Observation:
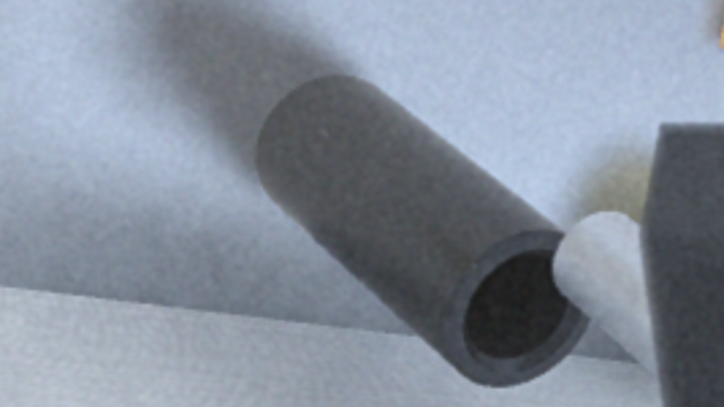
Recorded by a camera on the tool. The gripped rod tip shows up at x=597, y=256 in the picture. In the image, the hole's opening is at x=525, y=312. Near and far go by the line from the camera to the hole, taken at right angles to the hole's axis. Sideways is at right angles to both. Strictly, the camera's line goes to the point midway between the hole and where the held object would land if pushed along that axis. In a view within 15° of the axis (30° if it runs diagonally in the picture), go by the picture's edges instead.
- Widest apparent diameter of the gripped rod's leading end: 101 px
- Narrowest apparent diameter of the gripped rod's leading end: 73 px
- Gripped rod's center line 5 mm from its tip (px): x=630, y=284
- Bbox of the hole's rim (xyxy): [472, 258, 575, 364]
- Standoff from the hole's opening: 8.9 mm
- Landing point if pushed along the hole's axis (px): x=540, y=212
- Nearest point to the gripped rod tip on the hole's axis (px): x=579, y=358

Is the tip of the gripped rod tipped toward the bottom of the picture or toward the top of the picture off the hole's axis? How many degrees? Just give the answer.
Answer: Up, 2.0°

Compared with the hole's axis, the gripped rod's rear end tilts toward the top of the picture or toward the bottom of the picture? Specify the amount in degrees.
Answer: Down, 2.0°

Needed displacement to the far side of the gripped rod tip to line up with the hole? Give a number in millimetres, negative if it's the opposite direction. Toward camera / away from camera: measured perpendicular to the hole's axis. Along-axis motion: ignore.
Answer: 6.1

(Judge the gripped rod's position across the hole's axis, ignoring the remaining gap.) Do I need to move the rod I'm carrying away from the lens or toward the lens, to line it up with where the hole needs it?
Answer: I need to move it away from the lens.
